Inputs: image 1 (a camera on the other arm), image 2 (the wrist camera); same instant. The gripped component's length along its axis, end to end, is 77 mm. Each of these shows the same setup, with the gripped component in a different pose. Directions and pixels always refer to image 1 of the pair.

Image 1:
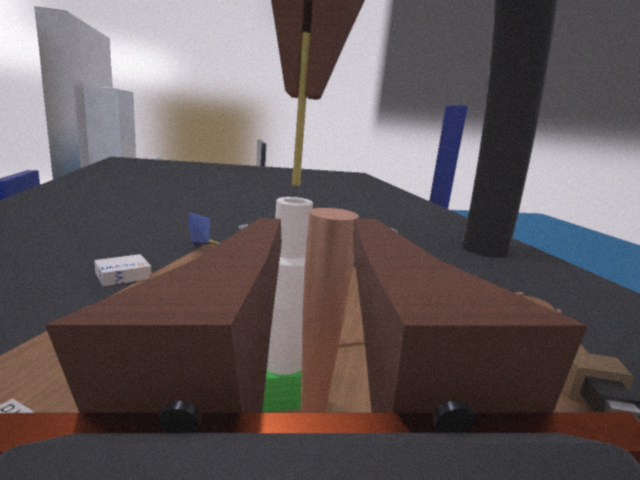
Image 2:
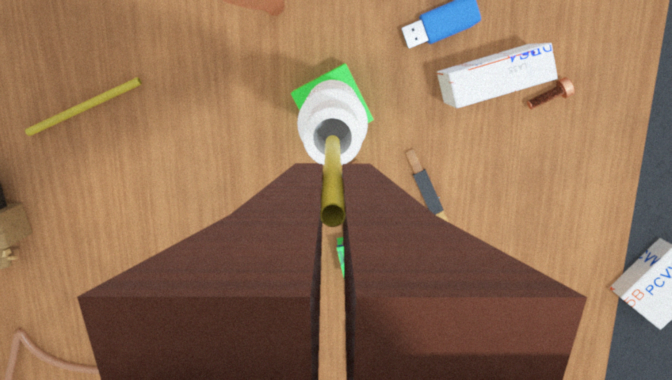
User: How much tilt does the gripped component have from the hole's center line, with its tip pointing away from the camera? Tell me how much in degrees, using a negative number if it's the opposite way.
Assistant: 0
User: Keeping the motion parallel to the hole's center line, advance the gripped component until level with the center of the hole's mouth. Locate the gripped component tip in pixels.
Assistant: (294, 200)

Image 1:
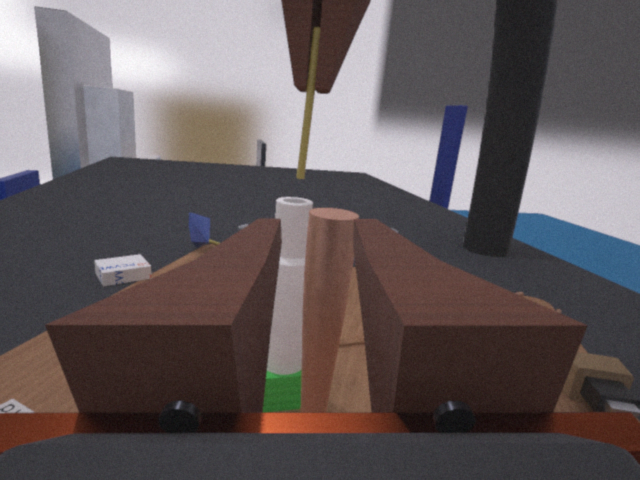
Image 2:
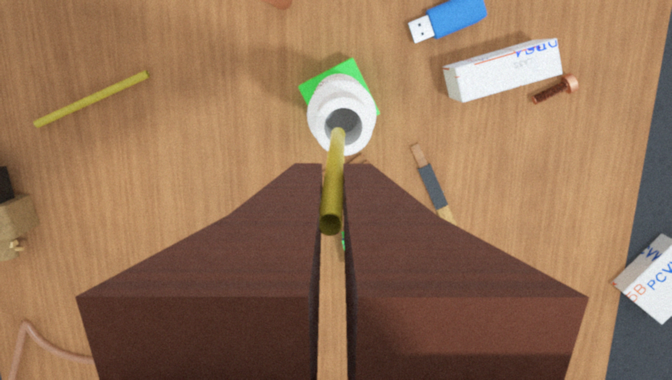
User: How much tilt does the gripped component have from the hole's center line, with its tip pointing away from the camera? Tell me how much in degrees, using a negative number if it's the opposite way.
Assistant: -3
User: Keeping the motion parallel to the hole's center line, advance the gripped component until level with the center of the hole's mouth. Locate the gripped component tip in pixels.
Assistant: (298, 201)

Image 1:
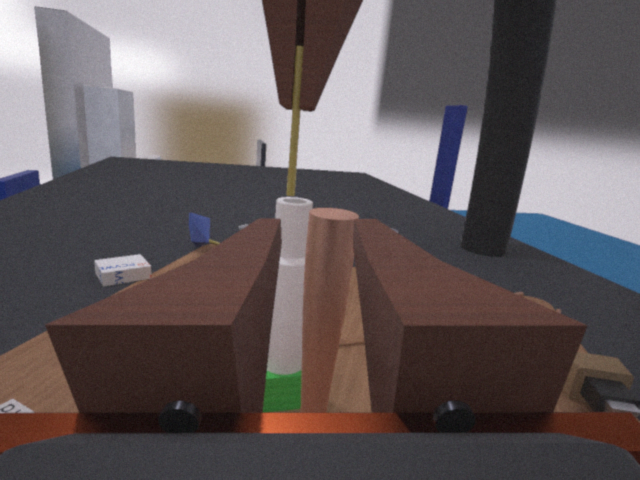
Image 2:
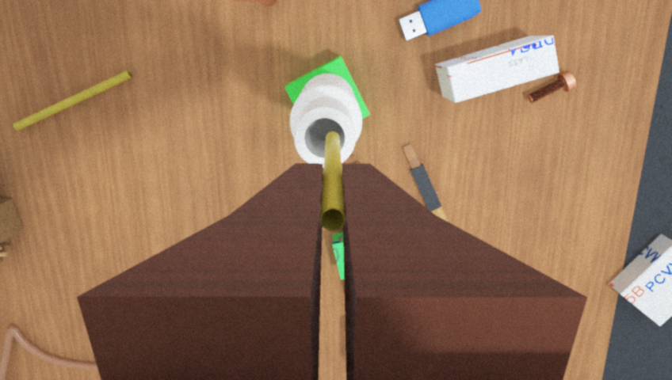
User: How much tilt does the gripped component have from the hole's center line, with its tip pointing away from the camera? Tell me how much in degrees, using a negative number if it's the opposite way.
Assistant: 0
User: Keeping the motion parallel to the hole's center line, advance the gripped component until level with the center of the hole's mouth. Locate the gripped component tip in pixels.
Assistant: (290, 200)

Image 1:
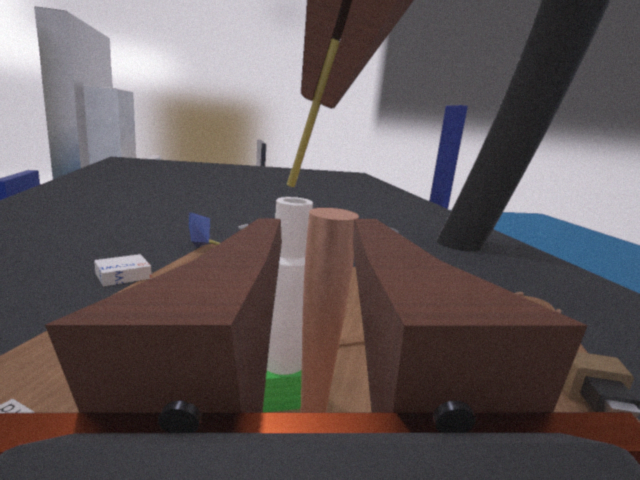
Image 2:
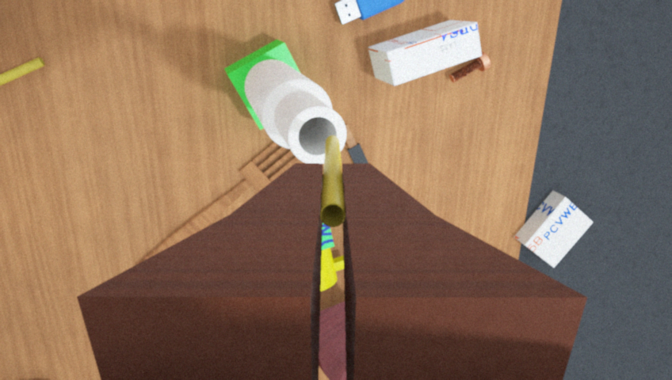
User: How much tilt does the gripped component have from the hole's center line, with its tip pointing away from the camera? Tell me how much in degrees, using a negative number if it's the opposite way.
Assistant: 10
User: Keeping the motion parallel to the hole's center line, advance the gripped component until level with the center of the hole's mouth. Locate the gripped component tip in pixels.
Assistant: (289, 200)

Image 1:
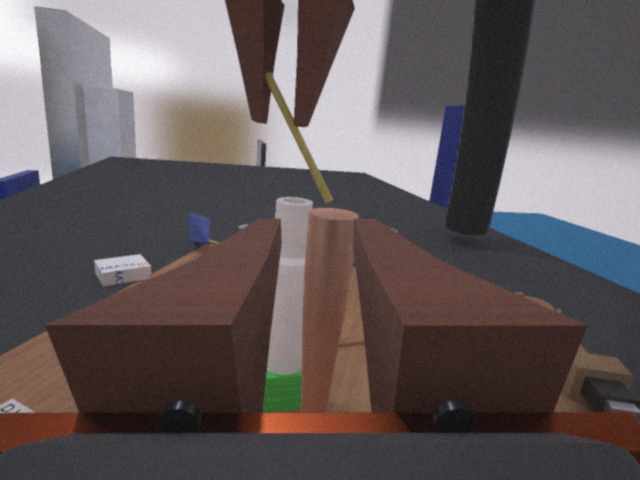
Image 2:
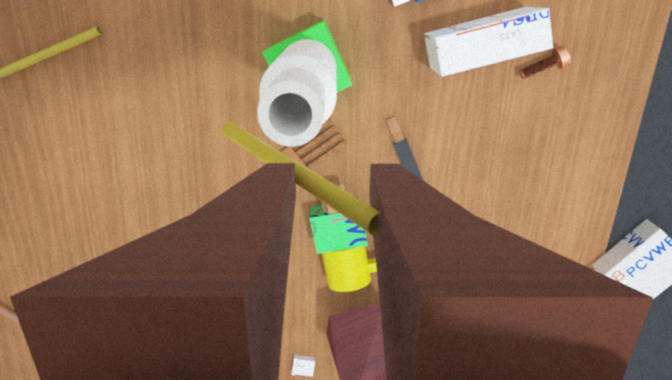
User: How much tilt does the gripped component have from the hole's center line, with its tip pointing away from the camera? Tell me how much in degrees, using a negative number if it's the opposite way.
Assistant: -9
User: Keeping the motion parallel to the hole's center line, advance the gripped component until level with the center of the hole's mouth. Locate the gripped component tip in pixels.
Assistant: (329, 203)

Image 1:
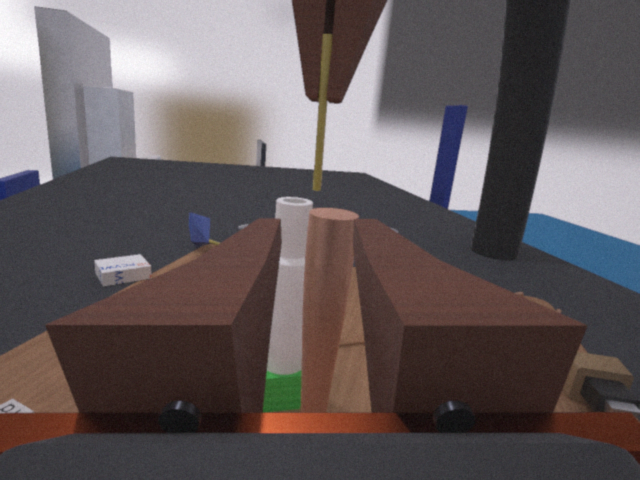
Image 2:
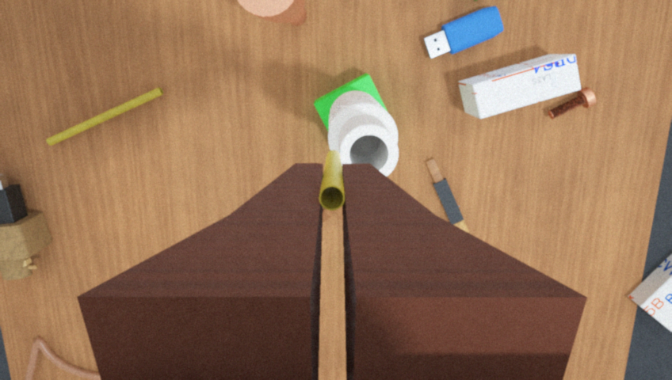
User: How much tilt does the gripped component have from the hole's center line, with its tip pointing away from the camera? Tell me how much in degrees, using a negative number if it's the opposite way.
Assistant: 6
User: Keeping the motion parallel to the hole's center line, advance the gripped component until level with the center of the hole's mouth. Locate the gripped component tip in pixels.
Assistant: (315, 204)
